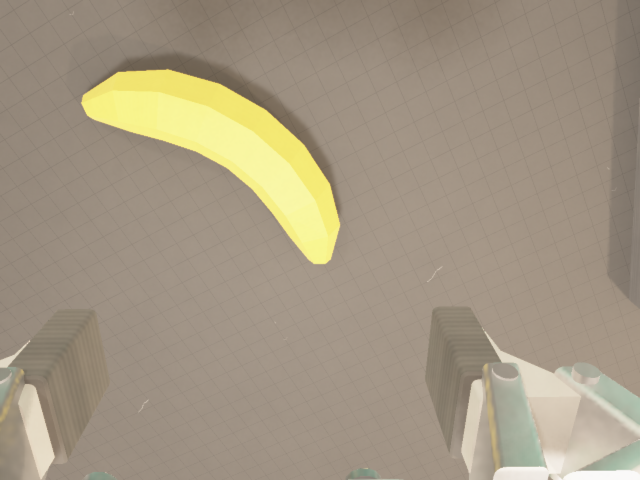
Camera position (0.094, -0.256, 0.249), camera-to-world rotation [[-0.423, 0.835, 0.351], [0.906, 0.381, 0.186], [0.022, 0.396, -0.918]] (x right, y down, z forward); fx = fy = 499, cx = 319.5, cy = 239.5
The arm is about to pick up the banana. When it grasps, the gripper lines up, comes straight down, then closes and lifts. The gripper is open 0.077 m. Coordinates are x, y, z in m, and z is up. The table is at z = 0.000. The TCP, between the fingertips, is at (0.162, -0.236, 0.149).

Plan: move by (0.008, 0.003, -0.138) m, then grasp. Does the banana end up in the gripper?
Yes.
